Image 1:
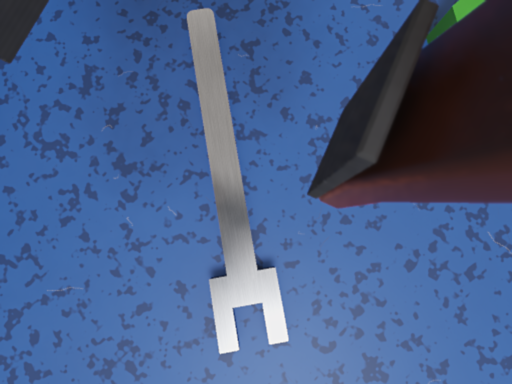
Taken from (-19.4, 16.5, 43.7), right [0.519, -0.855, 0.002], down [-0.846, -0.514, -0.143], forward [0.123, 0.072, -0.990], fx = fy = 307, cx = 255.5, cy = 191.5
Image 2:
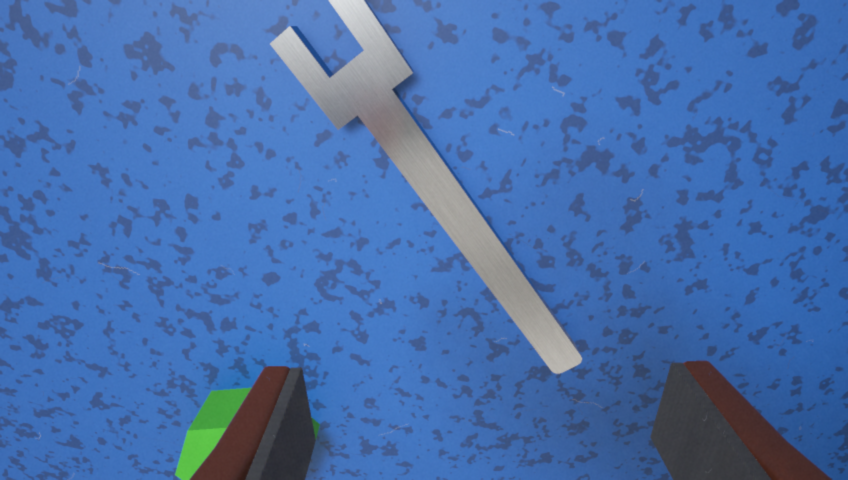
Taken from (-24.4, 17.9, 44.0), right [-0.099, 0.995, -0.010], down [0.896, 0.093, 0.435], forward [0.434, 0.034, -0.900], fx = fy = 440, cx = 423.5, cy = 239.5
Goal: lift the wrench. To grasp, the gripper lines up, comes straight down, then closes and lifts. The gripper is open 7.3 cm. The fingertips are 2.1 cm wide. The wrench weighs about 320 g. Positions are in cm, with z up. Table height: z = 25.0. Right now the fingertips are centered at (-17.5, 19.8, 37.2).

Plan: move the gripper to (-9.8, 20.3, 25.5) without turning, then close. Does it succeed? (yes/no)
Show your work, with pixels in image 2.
Open fingertips: (376, 340) and (515, 338)
Their height above the table: 0.5 cm
Way in: a finger hits the wrench at (522, 328).
Answer: no

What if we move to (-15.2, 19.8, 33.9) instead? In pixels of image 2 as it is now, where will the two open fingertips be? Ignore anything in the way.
(337, 376) and (582, 373)

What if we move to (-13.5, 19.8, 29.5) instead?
(357, 331) and (536, 328)
